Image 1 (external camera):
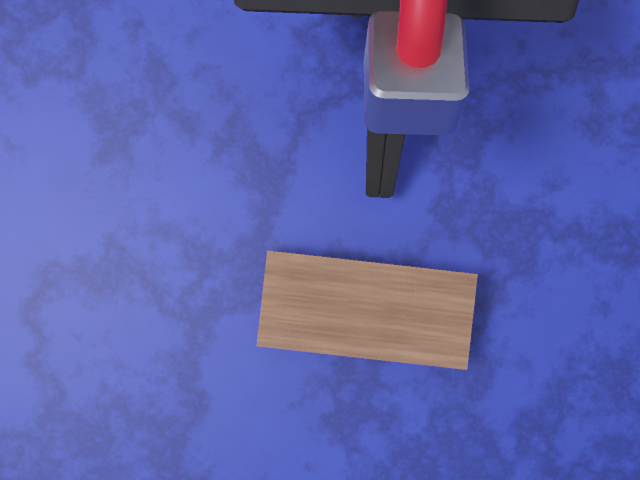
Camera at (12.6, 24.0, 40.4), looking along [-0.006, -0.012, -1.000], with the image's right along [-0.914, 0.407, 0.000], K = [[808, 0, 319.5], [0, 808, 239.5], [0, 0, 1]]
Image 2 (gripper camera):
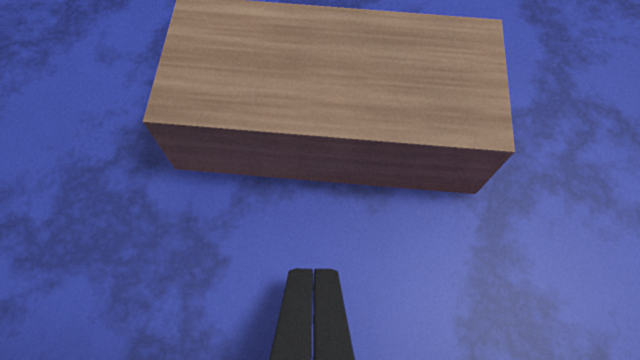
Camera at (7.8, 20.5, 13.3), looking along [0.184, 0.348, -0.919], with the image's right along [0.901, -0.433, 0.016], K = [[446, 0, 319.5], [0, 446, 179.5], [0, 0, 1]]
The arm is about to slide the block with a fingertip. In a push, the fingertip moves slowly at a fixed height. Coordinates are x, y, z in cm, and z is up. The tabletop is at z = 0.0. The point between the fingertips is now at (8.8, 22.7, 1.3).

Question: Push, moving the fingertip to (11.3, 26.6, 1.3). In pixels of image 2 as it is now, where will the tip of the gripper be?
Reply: (330, 124)

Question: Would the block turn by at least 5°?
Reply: No.
